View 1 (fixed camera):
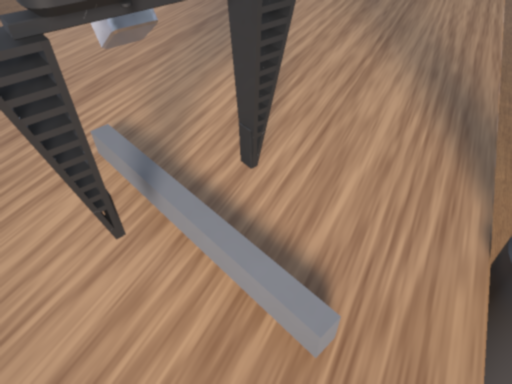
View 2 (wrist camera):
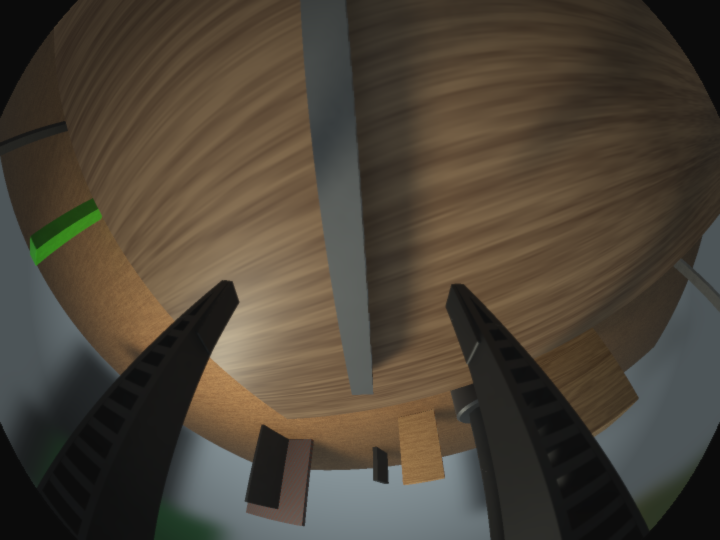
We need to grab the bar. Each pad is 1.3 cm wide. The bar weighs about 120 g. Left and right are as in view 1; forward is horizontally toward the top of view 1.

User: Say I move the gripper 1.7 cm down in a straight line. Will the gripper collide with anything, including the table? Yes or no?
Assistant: No
